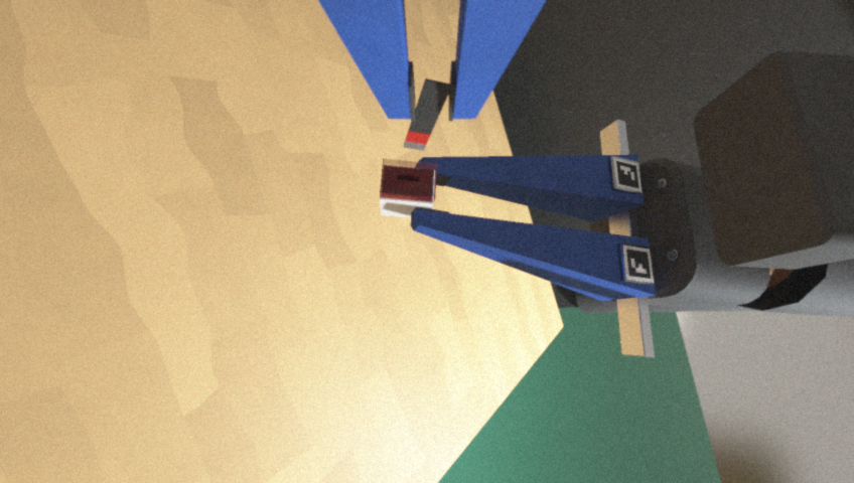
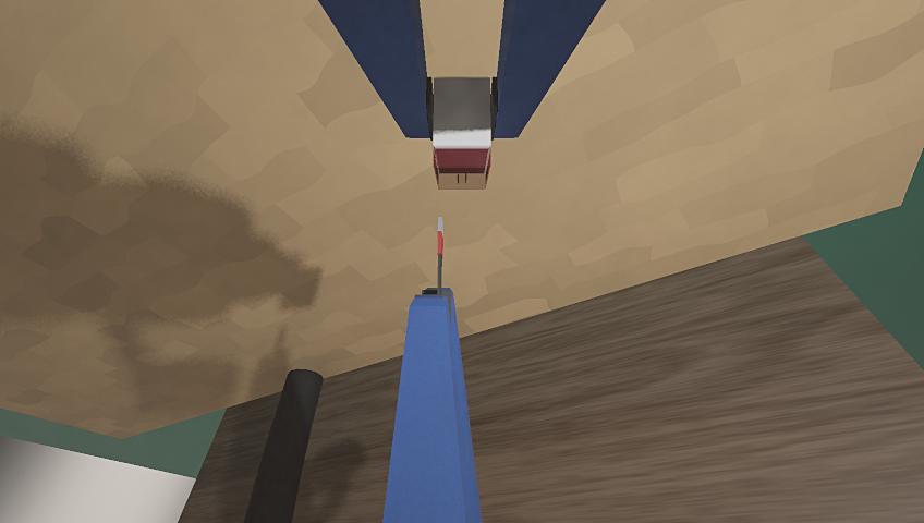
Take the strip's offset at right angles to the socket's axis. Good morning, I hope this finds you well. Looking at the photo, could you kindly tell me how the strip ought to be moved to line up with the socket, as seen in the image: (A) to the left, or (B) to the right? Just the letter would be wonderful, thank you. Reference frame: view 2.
B

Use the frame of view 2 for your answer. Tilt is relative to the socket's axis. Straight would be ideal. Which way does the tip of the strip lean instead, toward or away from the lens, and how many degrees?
Away from the lens, 7°

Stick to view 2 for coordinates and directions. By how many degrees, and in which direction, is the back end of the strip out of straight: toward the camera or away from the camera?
7°, toward the camera

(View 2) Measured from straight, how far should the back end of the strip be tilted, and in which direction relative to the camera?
7°, away from the camera
